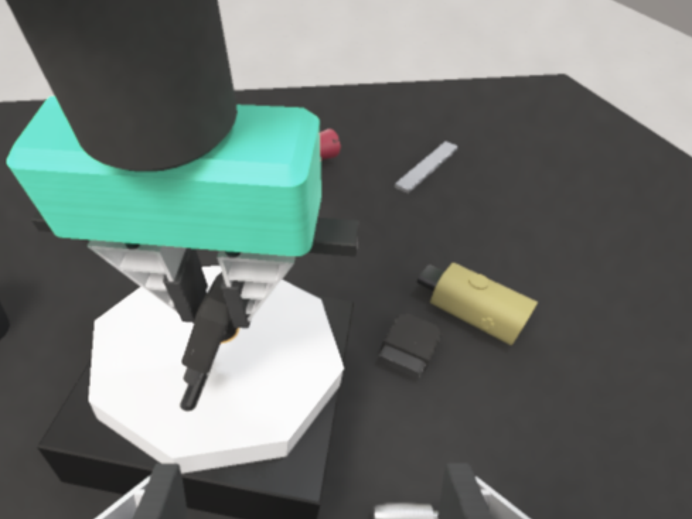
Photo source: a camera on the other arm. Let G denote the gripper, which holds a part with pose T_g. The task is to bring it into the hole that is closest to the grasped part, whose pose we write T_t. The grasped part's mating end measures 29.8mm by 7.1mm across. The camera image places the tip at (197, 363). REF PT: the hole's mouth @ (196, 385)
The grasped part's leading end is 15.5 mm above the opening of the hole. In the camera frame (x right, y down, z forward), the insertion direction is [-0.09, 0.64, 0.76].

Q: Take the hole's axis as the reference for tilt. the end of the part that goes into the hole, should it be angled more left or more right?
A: right
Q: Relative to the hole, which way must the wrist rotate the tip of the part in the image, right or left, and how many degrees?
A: Right, 20.1 degrees
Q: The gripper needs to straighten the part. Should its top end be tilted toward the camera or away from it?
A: toward
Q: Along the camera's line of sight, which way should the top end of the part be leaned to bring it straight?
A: Toward the camera
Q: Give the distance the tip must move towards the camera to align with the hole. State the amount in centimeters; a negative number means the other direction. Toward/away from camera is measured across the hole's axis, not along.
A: 0.1
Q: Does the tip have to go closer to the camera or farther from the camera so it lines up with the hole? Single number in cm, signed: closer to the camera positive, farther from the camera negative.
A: 0.1
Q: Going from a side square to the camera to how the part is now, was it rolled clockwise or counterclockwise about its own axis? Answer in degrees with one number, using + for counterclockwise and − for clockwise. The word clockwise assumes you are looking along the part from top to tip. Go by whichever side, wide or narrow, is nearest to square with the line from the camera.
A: -2.4
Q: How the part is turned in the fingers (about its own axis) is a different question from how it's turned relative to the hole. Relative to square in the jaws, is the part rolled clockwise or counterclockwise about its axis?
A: counterclockwise
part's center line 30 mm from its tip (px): (215, 315)
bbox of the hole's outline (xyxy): [178, 360, 212, 411]
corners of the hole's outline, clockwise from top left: (198, 360), (212, 363), (193, 411), (178, 408)
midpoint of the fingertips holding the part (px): (220, 306)
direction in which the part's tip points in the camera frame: [-0.39, 0.71, 0.59]
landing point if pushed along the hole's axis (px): (200, 383)
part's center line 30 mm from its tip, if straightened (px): (191, 319)
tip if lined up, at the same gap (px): (193, 365)
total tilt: 20.6°
